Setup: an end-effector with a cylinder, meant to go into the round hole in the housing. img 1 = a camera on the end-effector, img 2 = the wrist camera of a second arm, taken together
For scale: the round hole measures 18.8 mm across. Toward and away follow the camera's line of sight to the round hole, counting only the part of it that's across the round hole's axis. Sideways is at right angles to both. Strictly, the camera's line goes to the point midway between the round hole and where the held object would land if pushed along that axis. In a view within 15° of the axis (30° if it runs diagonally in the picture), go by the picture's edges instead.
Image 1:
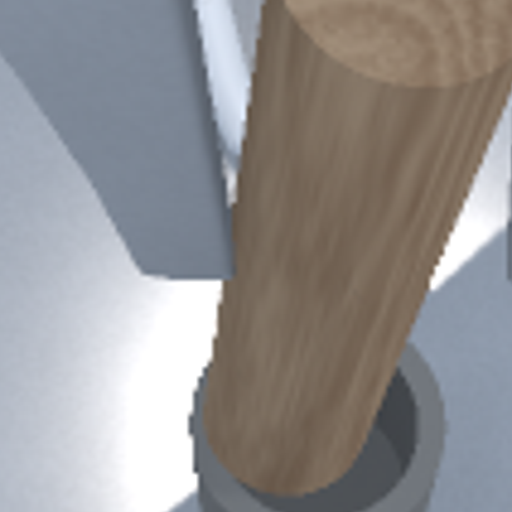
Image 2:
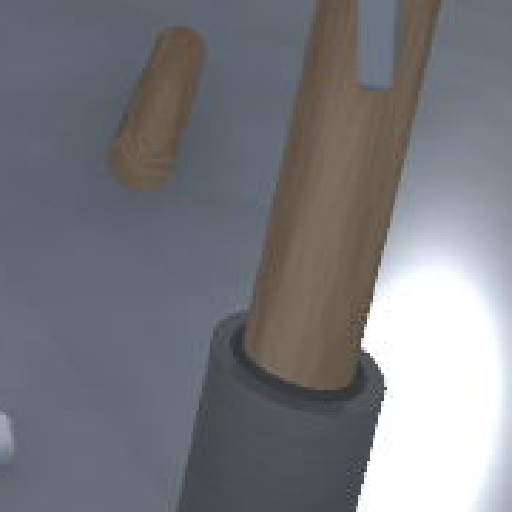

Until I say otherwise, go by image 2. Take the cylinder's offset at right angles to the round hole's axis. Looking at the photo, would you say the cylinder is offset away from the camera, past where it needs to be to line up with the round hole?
No

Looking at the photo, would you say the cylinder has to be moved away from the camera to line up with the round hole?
Yes

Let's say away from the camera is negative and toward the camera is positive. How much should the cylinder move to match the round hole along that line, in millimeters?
-3.0 mm

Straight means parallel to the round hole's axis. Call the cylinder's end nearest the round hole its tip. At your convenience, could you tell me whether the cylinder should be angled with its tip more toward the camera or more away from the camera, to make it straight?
Away

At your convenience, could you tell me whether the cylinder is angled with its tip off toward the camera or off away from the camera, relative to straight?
Toward
